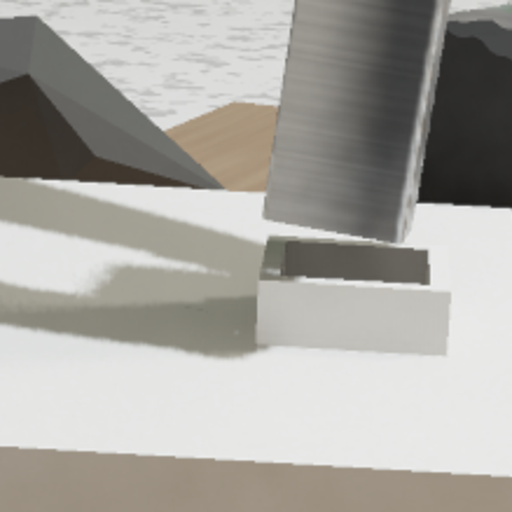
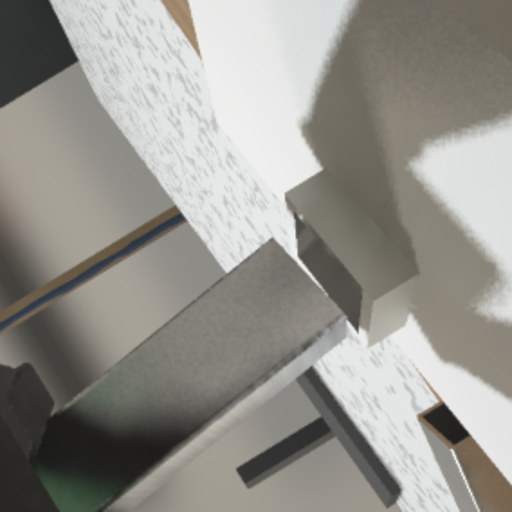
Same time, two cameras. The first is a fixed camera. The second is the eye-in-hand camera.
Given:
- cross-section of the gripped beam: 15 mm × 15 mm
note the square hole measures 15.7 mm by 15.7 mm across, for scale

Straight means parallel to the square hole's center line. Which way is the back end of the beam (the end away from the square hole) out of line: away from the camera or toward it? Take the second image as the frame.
Away from the camera
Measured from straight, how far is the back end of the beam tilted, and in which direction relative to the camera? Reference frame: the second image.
4°, away from the camera
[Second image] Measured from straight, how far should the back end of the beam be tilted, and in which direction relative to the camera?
4°, toward the camera
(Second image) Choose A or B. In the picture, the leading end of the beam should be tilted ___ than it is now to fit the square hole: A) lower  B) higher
A
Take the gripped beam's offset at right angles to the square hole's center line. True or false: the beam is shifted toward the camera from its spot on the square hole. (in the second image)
True
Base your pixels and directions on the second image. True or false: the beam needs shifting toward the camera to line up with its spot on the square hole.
False
